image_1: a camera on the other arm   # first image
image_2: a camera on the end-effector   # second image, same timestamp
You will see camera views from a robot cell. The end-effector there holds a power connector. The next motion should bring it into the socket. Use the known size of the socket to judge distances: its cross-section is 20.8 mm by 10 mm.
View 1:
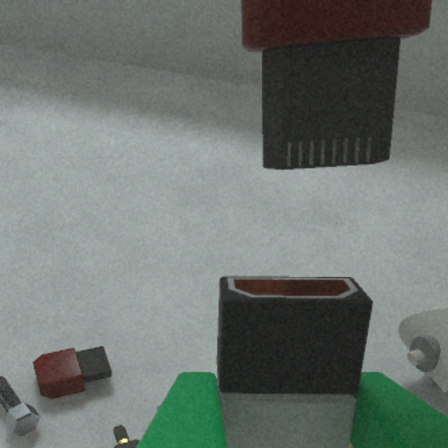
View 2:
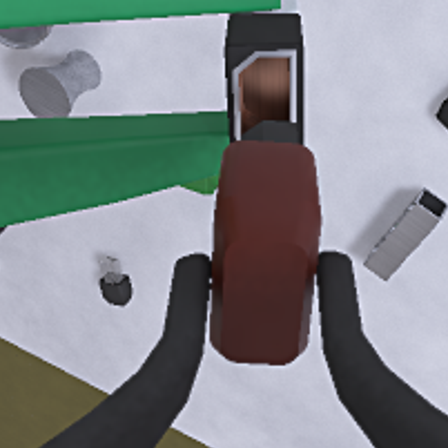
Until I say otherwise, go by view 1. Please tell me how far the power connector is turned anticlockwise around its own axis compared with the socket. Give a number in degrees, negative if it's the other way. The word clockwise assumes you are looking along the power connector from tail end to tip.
-5

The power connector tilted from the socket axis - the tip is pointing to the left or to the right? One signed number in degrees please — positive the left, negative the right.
-4

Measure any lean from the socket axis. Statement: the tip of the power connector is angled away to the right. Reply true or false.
true

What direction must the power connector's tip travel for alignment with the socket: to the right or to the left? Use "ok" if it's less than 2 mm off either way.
Left
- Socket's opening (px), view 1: (292, 287)
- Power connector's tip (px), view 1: (324, 163)
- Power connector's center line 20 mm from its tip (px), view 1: (331, 18)
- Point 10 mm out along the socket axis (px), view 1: (297, 231)
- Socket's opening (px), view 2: (265, 108)
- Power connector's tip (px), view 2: (265, 173)
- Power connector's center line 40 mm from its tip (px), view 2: (262, 295)
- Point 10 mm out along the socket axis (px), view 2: (265, 130)
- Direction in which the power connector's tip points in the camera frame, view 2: [0.01, -0.51, 0.86]
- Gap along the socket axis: 20.9 mm
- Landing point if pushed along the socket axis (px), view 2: (265, 123)
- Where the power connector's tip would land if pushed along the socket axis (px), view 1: (310, 287)
